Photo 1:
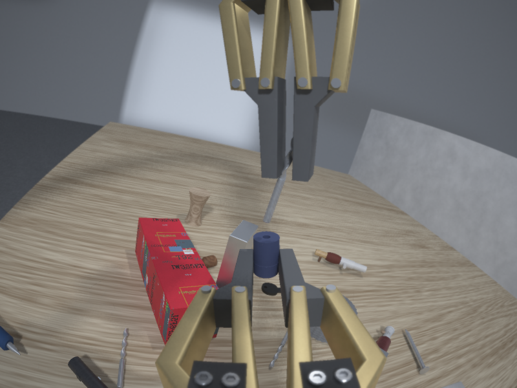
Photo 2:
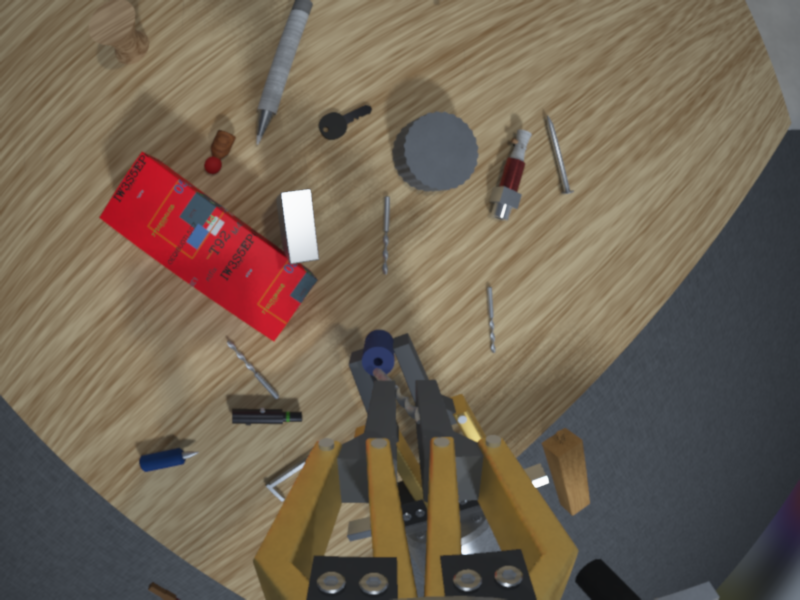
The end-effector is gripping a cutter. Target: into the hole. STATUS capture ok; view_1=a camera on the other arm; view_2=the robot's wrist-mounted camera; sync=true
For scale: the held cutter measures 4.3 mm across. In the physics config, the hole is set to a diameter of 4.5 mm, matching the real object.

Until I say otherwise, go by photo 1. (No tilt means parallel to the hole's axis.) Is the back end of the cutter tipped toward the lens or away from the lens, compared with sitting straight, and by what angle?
Away from the lens, 2.6°
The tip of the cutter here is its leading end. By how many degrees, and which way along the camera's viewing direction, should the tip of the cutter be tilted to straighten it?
2.6° away from the camera
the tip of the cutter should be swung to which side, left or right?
right
